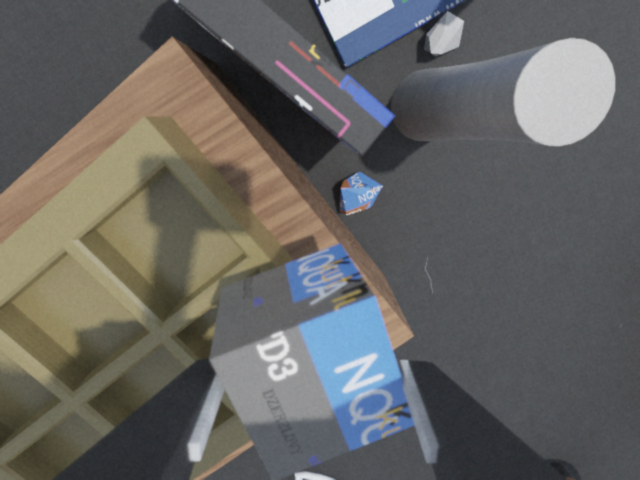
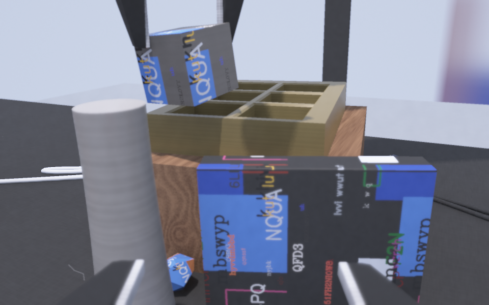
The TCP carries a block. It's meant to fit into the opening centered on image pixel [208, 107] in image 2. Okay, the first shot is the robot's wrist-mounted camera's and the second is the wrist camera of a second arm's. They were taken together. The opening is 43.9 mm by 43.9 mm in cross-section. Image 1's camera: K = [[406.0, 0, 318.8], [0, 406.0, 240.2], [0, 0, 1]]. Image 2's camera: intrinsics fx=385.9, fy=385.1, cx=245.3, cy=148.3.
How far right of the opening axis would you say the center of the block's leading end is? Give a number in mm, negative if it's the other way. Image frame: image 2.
-9.5

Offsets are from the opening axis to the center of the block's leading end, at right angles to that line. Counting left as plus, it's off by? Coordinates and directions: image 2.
9.5 mm

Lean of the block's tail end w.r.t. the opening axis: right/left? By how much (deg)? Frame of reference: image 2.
7 degrees left

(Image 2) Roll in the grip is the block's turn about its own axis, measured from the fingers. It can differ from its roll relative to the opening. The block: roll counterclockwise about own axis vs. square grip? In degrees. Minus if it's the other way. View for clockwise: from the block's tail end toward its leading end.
20

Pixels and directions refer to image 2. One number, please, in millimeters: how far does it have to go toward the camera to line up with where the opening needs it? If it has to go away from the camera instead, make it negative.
-26.0 mm

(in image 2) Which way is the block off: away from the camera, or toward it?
toward

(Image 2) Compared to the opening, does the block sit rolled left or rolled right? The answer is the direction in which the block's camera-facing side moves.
left

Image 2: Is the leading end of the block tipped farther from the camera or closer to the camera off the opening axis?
farther

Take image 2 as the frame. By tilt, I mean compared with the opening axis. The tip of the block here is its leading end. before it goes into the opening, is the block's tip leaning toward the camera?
no
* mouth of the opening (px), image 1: (252, 343)
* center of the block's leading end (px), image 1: (302, 317)
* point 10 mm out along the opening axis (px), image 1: (249, 358)
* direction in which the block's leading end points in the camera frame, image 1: [-0.16, -0.30, 0.94]
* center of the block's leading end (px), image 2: (193, 95)
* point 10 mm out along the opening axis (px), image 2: (207, 94)
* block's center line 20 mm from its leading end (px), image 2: (187, 65)
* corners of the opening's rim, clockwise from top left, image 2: (166, 112), (193, 100), (245, 102), (225, 115)
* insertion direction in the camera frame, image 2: [0.03, 0.95, 0.31]
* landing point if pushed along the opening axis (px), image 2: (194, 116)
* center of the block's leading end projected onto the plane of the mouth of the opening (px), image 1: (302, 300)

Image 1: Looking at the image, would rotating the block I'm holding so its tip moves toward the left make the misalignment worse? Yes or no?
Yes

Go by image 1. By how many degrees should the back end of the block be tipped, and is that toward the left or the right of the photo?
7°, toward the left.
